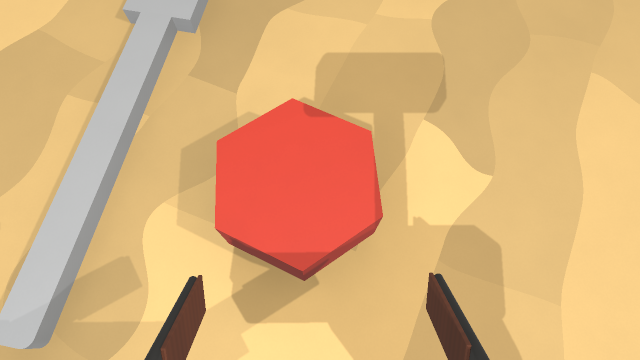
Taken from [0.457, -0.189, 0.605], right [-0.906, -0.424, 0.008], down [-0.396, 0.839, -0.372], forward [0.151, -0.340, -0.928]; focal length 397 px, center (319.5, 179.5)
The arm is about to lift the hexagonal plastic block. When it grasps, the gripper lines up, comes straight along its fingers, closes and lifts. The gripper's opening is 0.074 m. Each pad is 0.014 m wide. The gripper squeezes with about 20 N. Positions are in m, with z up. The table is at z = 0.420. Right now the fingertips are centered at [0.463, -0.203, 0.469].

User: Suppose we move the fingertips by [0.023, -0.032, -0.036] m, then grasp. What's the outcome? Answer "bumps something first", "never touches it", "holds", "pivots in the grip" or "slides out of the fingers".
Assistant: holds

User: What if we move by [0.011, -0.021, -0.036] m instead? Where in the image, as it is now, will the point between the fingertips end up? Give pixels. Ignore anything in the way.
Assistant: [315, 245]

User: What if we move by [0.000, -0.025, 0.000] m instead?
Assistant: [345, 226]

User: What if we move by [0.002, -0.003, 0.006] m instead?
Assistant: [316, 278]

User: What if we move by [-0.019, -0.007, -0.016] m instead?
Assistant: [371, 302]
